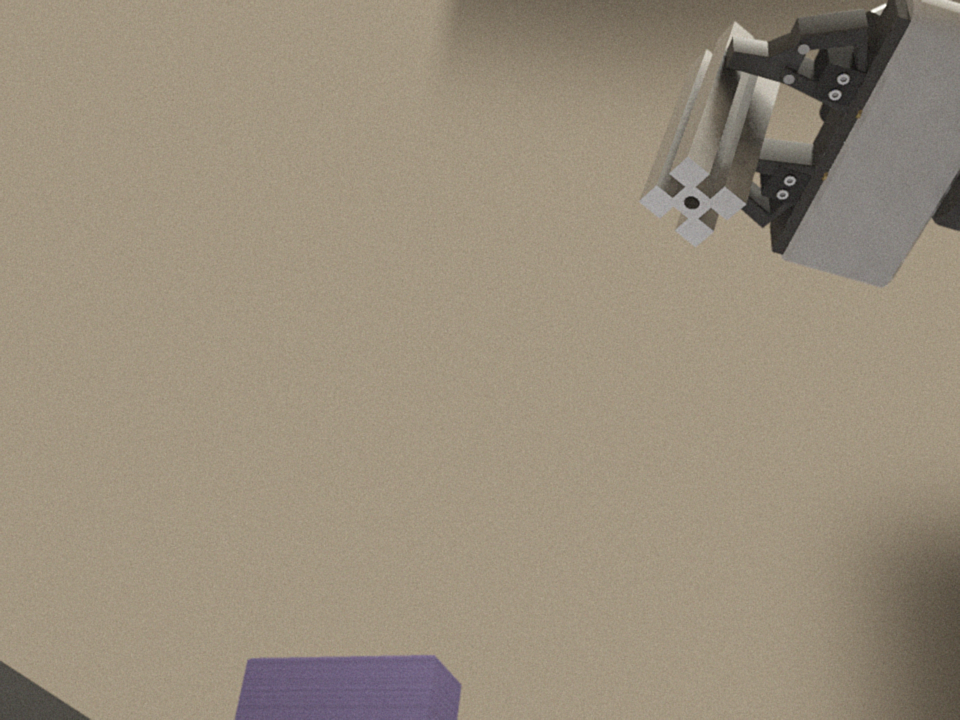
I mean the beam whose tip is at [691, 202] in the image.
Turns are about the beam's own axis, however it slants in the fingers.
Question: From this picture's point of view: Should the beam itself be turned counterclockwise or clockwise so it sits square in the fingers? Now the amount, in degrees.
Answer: counterclockwise, 20°

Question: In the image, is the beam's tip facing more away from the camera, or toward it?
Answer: toward
